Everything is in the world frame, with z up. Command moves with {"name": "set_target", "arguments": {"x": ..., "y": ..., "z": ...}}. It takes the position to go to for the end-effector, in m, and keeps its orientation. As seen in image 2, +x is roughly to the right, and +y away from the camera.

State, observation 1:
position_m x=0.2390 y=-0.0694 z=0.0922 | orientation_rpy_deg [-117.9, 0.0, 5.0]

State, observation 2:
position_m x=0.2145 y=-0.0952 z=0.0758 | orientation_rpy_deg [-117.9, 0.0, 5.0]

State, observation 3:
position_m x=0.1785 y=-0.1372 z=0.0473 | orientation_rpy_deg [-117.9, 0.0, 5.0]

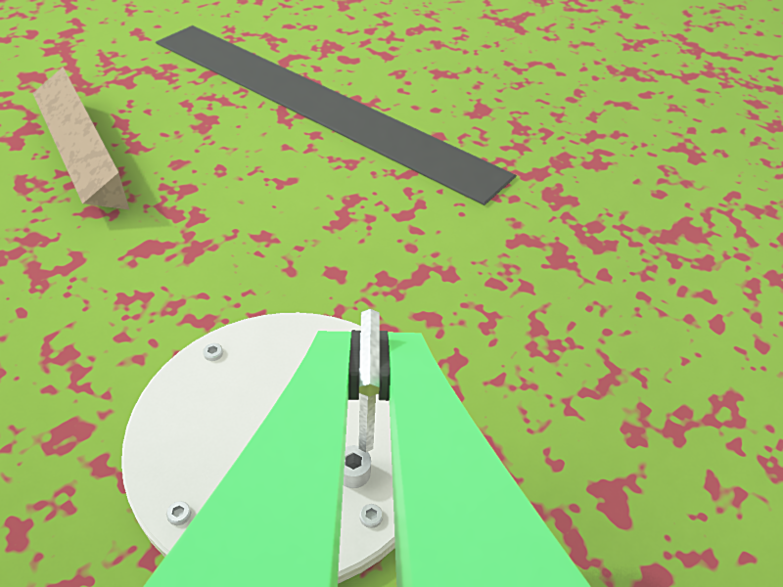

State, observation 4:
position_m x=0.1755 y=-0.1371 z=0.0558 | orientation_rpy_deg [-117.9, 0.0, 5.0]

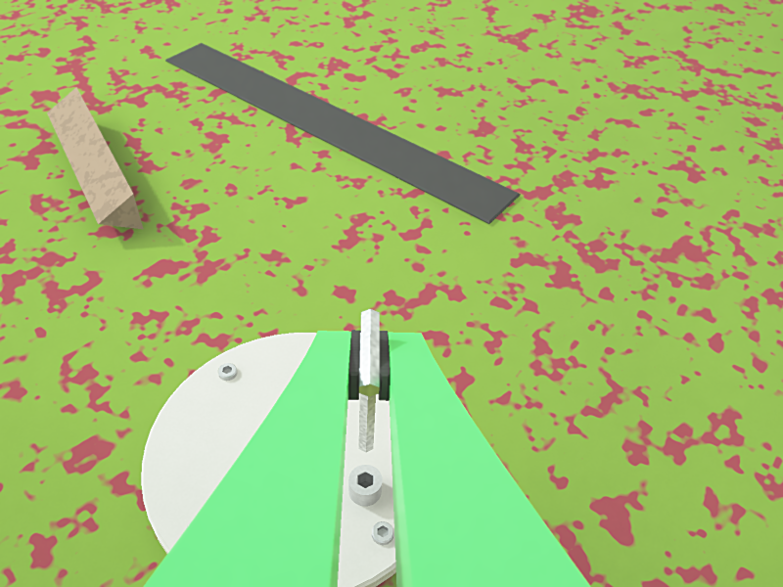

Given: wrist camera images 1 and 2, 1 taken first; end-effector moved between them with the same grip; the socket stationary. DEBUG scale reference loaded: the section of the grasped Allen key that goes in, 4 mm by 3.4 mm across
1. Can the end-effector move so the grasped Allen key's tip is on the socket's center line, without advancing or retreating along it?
{"name": "set_target", "arguments": {"x": 0.1759, "y": -0.1400, "z": 0.0558}}
